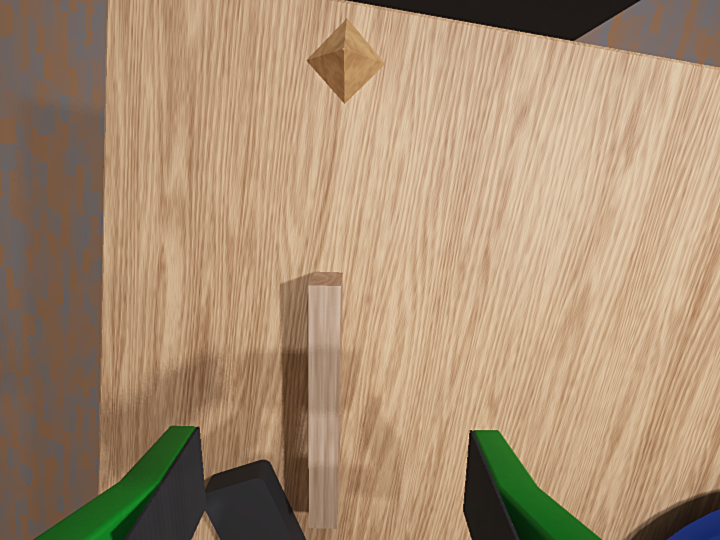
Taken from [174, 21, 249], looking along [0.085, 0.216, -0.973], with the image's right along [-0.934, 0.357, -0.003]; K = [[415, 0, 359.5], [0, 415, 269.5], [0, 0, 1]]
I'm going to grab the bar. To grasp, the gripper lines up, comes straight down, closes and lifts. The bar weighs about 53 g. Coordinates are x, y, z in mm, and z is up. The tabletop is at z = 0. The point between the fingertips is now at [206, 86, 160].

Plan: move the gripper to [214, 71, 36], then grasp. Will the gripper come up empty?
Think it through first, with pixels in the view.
Open fingertips: [263, 288] and [385, 289]
Their height above the table: 36 mm
Way in: clear.
Between the pads: nothing. They close 5 mm short of it.
Answer: Yes.

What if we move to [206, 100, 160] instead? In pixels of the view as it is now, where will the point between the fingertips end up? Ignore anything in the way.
[355, 514]

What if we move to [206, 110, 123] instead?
[366, 449]

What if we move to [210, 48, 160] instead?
[258, 342]

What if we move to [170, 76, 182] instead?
[490, 449]

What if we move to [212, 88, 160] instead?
[317, 484]

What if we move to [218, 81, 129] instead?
[299, 402]

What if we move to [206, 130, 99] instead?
[382, 452]
